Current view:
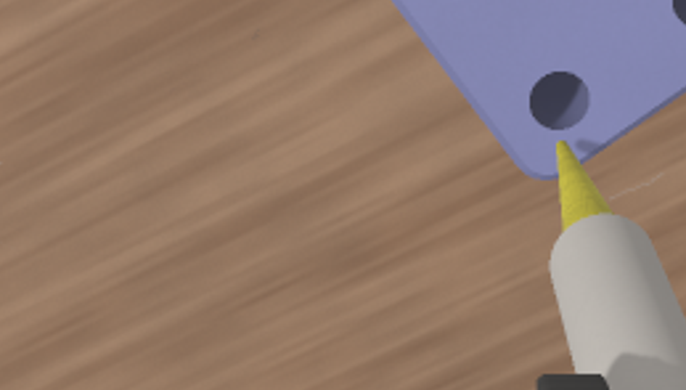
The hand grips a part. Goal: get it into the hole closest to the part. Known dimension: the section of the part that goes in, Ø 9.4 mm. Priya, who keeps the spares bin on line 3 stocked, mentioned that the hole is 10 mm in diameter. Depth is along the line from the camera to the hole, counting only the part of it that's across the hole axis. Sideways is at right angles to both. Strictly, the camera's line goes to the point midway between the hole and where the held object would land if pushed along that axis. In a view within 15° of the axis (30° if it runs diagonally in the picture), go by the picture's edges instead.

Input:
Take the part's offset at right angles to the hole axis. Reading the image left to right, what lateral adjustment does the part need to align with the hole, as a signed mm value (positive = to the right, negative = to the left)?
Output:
+2.1 mm
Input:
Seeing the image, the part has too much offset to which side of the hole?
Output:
The left
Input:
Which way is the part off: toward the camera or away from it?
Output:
Away from the camera, 5.8 mm.
